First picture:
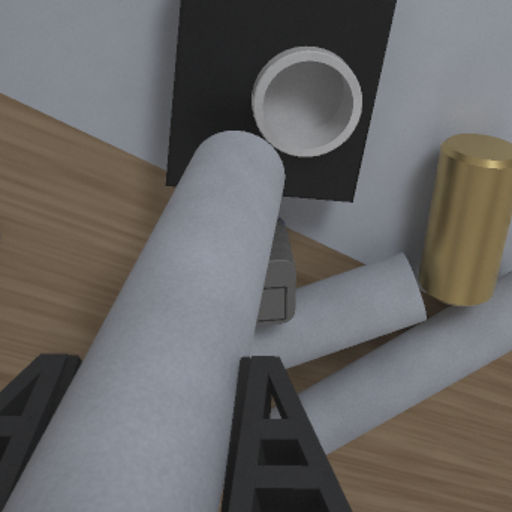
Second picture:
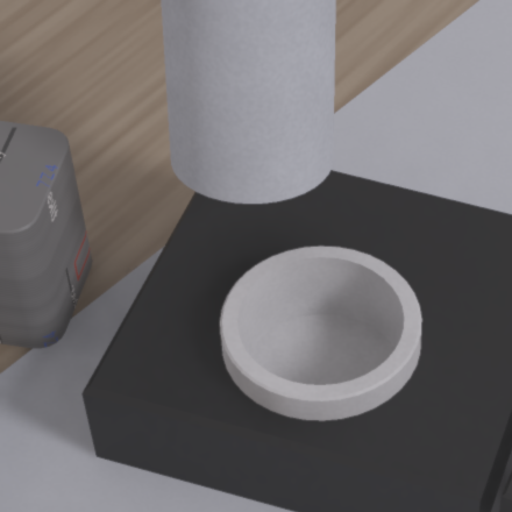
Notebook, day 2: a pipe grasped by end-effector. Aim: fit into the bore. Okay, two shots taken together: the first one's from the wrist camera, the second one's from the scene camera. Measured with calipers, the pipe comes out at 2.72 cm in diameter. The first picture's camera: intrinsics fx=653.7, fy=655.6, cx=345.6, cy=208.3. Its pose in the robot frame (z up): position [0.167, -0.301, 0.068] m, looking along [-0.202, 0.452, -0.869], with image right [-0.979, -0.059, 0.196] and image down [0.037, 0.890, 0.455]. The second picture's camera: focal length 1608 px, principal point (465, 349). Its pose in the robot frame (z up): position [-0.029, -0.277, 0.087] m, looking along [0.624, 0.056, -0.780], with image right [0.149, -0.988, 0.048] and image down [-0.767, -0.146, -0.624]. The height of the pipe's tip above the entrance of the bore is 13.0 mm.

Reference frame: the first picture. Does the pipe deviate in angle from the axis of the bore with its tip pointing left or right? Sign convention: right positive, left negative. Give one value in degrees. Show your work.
Tip at (237, 174)
50 mm back along its center line: (203, 269)
If it were straight, that would be at (249, 267)
The difference has a component of 44.7 px left
At about 4.58 px/mm, that's 44.7 / 4.58 = 9.8 mm
Its tail end leans asin(9.8 / 50) = 11° that way, so its tip points right
Answer: 11

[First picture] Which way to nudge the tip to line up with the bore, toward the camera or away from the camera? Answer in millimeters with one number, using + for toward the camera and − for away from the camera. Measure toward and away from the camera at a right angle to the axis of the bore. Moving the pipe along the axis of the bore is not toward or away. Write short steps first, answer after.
The first picture: tip at (237, 174), bore at (308, 106)
The second picture: tip at (252, 157), bore at (321, 319)
Let g be the gap along the axis, d the offset away from the first picture's camera, and s the offset to the right in the first picture
s ≈ -25.4 mm
In the first picture it looks 9.2 mm out along the axis: 0.35 g + 0.92 d + 0.17 s = 9.2
In the second picture it looks 27.6 mm out along the axis: 0.64 g - 0.02 d - 0.77 s = 27.6
Solving: g = 12.9 mm, d = 9.8 mm
Answer: 9.8

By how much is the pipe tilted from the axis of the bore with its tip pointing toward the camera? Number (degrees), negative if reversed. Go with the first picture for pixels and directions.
-2

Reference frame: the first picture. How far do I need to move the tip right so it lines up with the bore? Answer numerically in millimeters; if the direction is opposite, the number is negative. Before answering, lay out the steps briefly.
Tip at (237, 174), bore at (308, 106)
Gap along the axis ≈ 13.0 mm
Pushed straight in, it lands at (235, 157)
Its miss has a component of 84.0 px left
Scale that way ≈ 3.31 px/mm
Offset = 84.0 / 3.31 = 25.4 mm
Answer: 25.4
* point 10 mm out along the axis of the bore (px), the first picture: (313, 117)
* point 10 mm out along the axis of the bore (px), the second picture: (319, 279)
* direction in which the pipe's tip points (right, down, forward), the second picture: [-0.07, 0.77, 0.64]
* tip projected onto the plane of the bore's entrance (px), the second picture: (256, 210)
